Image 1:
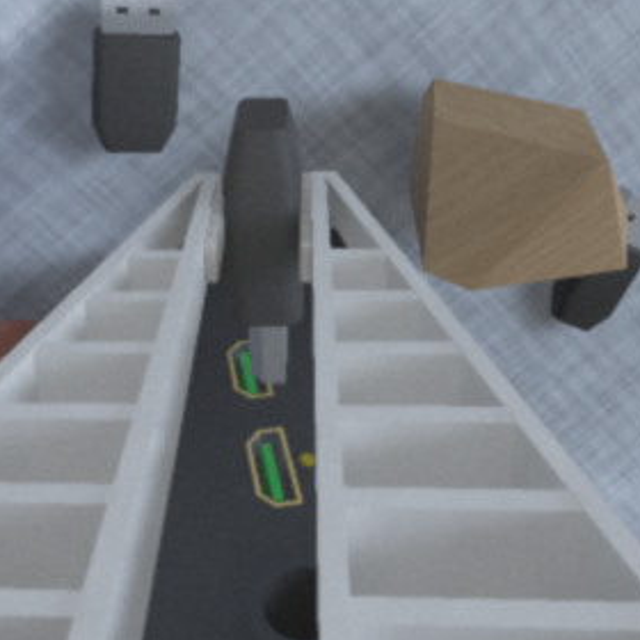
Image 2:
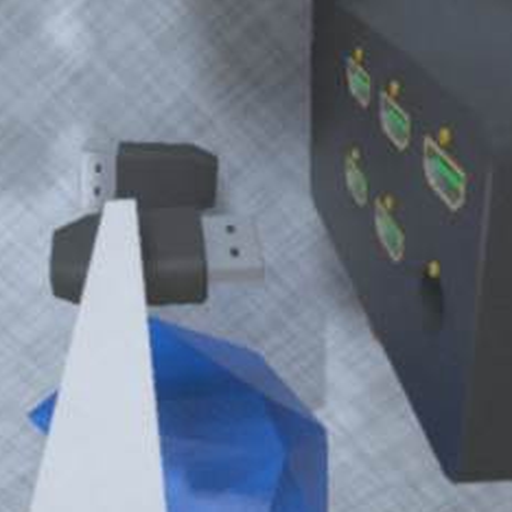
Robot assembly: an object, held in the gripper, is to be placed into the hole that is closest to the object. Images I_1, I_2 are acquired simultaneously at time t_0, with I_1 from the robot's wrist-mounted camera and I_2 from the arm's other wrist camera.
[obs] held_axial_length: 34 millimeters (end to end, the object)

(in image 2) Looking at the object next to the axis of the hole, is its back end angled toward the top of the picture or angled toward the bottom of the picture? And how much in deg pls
0 deg
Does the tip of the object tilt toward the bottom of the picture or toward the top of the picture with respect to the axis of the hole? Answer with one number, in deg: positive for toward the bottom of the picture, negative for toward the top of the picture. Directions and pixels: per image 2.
0
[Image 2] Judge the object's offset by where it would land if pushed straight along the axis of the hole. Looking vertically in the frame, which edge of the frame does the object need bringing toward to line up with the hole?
The top edge
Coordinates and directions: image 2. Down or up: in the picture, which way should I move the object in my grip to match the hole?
up
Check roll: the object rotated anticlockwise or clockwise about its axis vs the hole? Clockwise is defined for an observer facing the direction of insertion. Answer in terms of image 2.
clockwise
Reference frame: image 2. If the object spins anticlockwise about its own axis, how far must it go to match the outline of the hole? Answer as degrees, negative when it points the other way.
12
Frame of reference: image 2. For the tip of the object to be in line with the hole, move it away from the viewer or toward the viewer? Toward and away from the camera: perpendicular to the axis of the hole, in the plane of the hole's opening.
away
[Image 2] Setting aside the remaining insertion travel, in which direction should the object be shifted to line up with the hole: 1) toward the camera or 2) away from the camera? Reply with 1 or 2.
2
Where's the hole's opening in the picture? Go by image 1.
(271, 465)
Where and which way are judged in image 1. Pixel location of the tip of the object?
(269, 350)
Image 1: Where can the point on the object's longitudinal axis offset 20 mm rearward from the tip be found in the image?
(264, 214)
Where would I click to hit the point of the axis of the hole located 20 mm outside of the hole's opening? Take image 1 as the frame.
(267, 347)
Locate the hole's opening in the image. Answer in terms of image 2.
(388, 232)
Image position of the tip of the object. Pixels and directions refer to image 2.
(259, 250)
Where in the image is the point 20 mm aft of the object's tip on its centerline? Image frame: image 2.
(136, 257)
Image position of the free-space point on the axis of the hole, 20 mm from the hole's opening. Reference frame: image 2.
(265, 240)
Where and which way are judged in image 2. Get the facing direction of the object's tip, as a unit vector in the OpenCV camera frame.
[1.00, -0.06, -0.05]
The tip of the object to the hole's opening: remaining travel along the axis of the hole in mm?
21.5 mm
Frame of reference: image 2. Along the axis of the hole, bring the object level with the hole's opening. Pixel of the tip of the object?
(393, 241)
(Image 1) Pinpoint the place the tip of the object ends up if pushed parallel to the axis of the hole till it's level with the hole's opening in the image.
(274, 481)
